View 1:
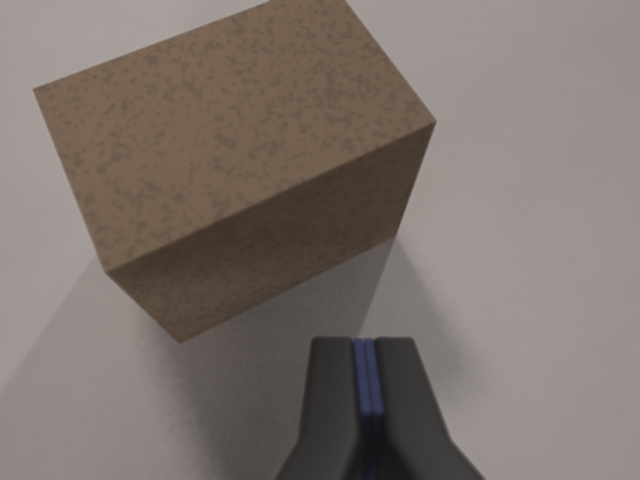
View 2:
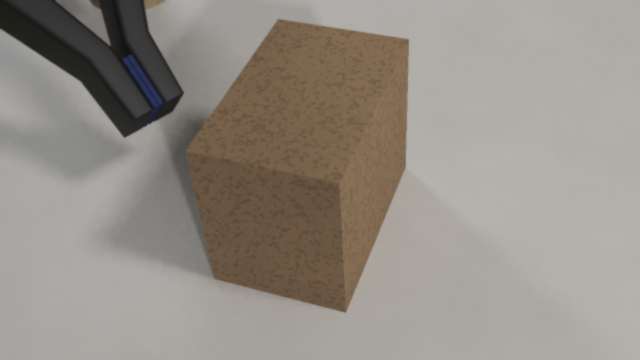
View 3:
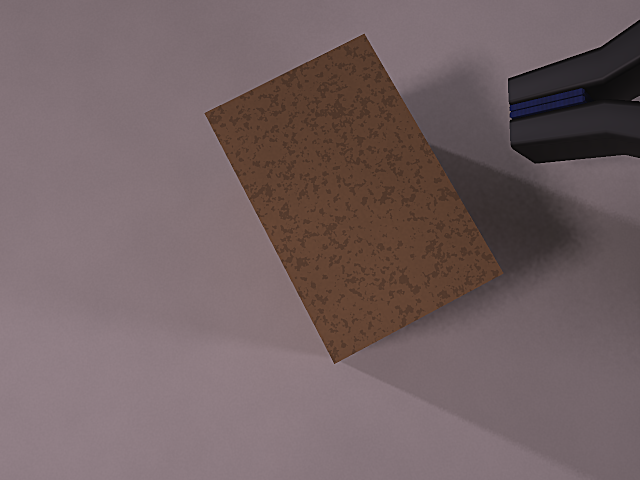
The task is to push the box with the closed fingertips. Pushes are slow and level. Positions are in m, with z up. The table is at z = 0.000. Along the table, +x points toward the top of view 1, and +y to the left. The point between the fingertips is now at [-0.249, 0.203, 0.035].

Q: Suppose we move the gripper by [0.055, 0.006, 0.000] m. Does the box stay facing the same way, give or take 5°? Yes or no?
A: No

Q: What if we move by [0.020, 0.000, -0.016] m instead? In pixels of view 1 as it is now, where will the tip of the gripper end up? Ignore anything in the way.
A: [352, 305]

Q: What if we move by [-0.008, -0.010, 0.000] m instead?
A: [411, 416]
